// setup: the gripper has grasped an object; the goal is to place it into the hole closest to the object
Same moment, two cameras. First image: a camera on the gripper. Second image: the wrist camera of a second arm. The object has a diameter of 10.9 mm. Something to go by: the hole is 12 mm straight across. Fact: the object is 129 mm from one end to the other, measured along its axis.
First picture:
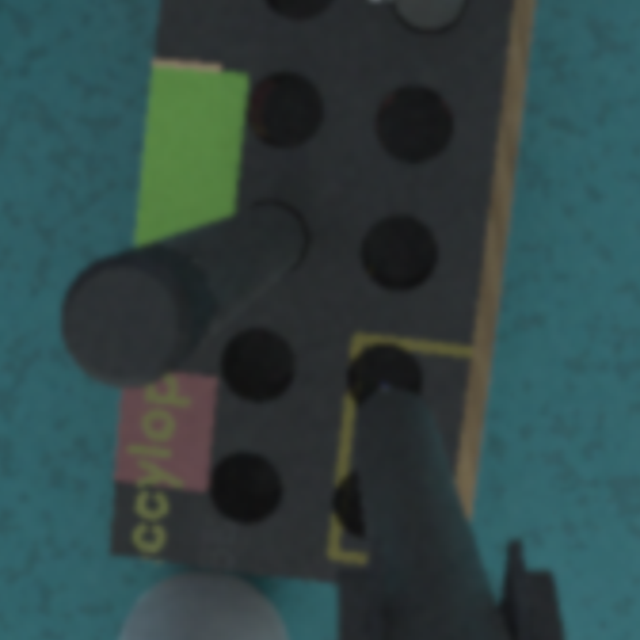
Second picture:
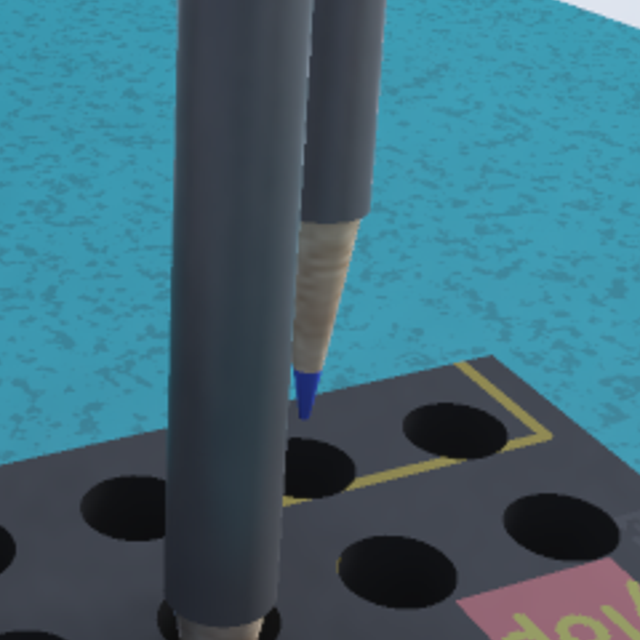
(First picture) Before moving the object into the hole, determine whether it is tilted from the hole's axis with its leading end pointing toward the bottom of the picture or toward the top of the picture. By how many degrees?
4° up
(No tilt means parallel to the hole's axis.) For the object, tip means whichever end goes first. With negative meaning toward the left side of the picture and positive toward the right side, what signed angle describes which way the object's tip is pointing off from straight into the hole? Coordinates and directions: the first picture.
-5°
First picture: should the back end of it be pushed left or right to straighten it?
left
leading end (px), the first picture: [384, 387]
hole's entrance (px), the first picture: [384, 380]
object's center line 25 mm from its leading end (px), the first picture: [394, 429]
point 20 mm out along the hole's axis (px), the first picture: [380, 403]
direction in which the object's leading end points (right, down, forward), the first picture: [-0.03, -0.23, 0.97]
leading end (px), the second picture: [304, 417]
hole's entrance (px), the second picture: [301, 467]
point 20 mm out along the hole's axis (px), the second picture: [312, 308]
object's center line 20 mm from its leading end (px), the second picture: [315, 246]
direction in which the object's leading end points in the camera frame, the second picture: [-0.02, 0.94, 0.33]
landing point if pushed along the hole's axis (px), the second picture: [301, 466]
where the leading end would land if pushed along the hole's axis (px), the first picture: [385, 380]
